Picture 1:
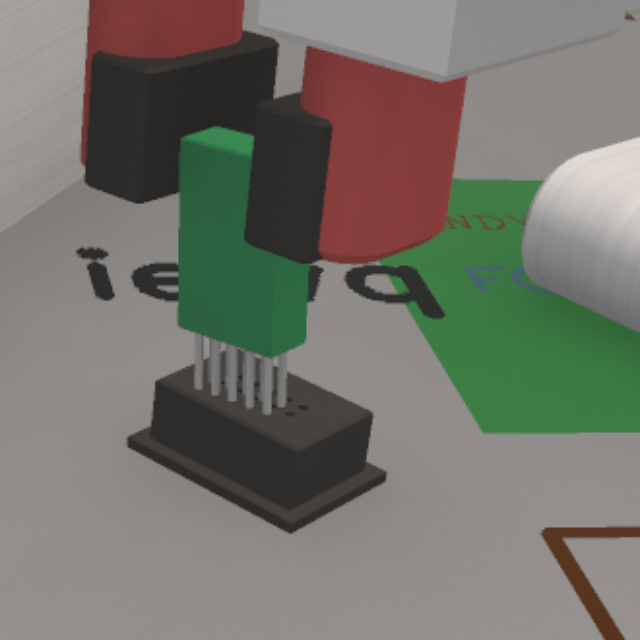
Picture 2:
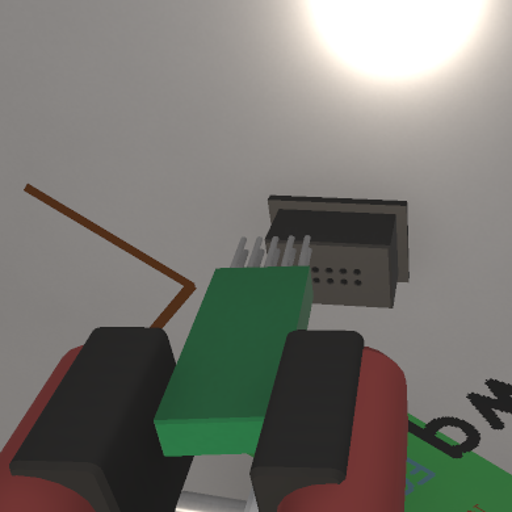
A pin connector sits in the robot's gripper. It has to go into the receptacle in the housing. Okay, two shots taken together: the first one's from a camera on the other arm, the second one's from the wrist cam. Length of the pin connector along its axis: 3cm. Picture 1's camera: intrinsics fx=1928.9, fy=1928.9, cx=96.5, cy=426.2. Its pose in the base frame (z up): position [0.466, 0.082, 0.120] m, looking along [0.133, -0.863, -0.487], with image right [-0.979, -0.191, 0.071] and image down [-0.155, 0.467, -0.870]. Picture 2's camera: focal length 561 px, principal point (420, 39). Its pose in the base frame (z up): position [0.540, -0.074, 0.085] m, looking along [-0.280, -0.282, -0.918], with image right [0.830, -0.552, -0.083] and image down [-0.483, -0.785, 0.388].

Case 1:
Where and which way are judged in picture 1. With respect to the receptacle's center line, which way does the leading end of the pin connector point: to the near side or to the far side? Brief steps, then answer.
Leading end at (239, 396)
20 mm back along its center line: (243, 231)
If it were straight, that would be at (258, 236)
The difference has a component of 4.4 px to the far side
At about 3.59 px/mm, that's 4.4 / 3.59 = 1.2 mm
Its rear end leans asin(1.2 / 20) = 3° that way, so its leading end points to the near side
Answer: Near side
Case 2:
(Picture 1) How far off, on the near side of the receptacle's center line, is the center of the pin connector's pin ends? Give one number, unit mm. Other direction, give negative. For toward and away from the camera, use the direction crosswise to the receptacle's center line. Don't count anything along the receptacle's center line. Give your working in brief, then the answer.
Picture 1: leading end at (239, 396), receptacle at (264, 394)
Picture 2: leading end at (276, 244), receptacle at (329, 276)
Let g be the gap along the axis, d the offset away from picture 1's camera, and s the offset to the right in picture 1
s ≈ -2.9 mm
In picture 1 it looks -0.6 mm out along the axis: 0.89 g + 0.46 d = -0.6
In picture 2 it looks -9.6 mm across the axis (right is positive): 0.8 d - 0.6 s = -9.6
Solving: g = 6.7 mm, d = -14.2 mm
Answer: +14.2
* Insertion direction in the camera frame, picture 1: [-0.07, 0.87, 0.49]
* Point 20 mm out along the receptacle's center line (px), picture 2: (298, 381)
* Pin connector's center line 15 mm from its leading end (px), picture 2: (253, 324)
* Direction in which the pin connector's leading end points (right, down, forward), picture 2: [-0.02, -0.39, 0.92]
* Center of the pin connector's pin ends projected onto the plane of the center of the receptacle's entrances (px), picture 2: (288, 216)
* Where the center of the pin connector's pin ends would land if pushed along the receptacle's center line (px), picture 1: (233, 447)
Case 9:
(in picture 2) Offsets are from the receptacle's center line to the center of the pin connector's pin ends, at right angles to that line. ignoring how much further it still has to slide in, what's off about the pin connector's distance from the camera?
it's too close
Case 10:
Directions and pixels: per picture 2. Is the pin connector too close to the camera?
Yes.
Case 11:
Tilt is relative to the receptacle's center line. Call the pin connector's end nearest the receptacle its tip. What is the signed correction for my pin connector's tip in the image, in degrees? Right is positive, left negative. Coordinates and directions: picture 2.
6°
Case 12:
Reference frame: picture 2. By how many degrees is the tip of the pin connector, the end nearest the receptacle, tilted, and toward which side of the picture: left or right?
6° to the left
